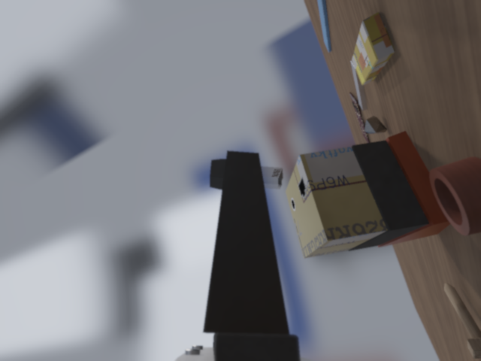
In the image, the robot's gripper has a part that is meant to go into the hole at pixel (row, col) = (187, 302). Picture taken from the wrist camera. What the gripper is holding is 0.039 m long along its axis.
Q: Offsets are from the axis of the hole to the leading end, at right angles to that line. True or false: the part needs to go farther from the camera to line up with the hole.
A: True
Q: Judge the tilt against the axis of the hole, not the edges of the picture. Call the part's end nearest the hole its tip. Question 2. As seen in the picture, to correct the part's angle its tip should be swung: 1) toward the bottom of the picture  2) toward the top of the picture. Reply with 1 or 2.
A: 2
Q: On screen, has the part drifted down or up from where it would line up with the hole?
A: Up
